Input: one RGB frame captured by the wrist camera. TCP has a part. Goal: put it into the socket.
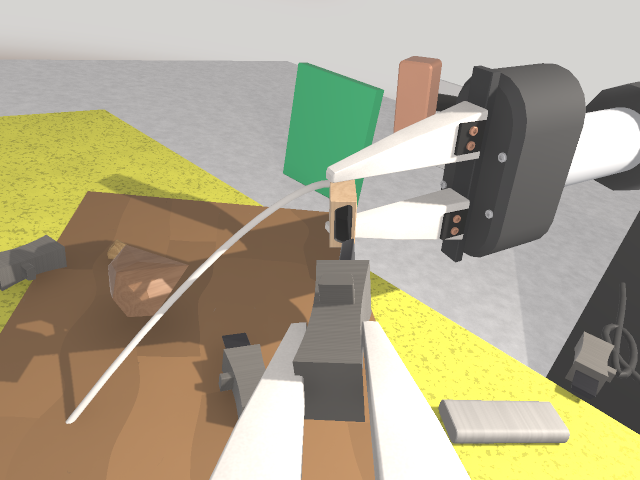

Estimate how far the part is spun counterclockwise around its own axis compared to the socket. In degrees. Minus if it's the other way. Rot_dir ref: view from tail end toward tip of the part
5

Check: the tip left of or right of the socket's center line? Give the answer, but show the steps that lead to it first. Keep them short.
Tip at (349, 255), socket at (342, 225)
Gap along the axis ≈ 20.6 mm
Pushed straight in, it lands at (347, 231)
Its miss has a component of 3.8 px right
Scale that way ≈ 2.14 px/mm
Offset = 3.8 / 2.14 = 1.8 mm
Final answer: Right

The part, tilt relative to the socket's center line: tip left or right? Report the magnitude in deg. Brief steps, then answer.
Tip at (349, 255)
50 mm back along its center line: (337, 337)
If it were straight, that would be at (355, 337)
The difference has a component of 17.1 px left
At about 2.9 px/mm, that's 17.1 / 2.9 = 5.9 mm
Its tail end leans asin(5.9 / 50) = 7° that way, so its tip points right
Final answer: Right, 7 degrees

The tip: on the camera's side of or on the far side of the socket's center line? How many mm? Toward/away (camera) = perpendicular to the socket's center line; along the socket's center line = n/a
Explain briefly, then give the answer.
Tip at (349, 255), socket at (342, 225)
Gap along the axis ≈ 20.6 mm
Pushed straight in, it lands at (347, 231)
Its miss has a component of 6.1 px away from the camera
Scale that way ≈ 1.83 px/mm
Offset = 6.1 / 1.83 = 3.3 mm
Final answer: Far side, 3.3 mm
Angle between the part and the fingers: 7 degrees
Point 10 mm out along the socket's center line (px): (343, 236)
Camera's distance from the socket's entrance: 22.1 cm
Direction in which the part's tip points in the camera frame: [0.11, -0.55, 0.83]
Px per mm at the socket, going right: 2.2
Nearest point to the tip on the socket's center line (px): (344, 249)
